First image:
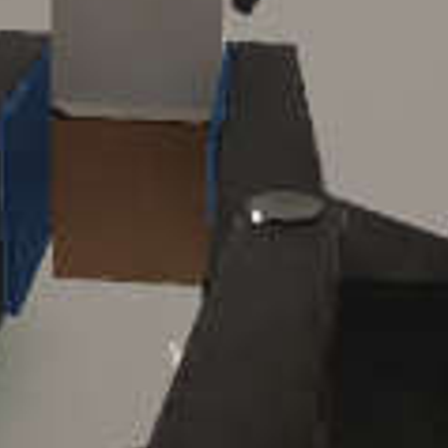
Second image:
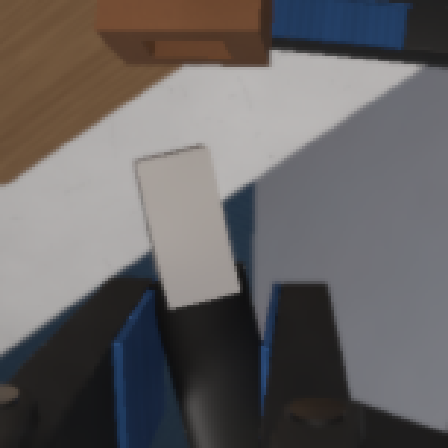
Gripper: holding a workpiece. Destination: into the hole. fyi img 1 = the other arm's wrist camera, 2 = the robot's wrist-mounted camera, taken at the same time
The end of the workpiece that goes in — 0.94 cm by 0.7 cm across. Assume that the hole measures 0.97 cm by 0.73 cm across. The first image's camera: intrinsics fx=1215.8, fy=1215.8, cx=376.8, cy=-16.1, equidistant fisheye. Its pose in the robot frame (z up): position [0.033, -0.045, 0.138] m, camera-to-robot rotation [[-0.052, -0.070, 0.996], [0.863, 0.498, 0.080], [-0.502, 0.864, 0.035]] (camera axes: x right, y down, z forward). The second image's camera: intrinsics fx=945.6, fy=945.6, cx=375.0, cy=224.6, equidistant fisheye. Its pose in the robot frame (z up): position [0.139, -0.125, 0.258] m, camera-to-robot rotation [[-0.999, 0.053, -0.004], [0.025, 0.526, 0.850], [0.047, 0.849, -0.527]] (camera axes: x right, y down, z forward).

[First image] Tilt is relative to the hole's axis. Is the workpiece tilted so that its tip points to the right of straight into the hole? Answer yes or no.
no

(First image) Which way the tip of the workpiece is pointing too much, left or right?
It points too much to the left.

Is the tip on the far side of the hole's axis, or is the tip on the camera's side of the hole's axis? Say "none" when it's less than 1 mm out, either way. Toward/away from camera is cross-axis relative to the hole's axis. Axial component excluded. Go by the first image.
Far side

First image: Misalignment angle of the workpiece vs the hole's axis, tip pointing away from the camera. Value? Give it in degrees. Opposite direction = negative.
14

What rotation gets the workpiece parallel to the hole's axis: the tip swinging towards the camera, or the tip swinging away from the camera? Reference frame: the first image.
Towards

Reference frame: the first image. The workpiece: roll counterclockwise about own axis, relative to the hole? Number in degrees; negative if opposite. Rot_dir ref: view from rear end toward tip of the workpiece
-17

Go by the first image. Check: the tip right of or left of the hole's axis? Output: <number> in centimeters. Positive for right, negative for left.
0.68

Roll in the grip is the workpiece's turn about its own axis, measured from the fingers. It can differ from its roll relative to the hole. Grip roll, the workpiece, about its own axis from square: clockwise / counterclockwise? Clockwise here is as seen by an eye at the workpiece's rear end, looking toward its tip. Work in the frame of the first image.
Clockwise
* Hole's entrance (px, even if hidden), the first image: [144, 249]
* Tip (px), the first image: [204, 339]
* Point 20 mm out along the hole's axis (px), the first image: [145, 409]
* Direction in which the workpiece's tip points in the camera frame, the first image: [-0.22, -0.97, 0.05]
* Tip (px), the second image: [169, 153]
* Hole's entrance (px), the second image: [187, 49]
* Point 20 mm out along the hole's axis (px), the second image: [177, 213]
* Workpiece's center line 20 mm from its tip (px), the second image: [203, 304]
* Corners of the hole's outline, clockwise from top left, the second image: [142, 41], [222, 41], [230, 57], [154, 56]
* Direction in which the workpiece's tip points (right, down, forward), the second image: [-0.18, -0.97, -0.18]
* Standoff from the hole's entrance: 1.18 cm
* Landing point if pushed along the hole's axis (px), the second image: [175, 62]
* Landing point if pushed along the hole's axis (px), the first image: [205, 243]

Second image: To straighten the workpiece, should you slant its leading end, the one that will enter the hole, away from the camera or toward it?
away

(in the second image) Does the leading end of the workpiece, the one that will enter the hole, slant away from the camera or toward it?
toward
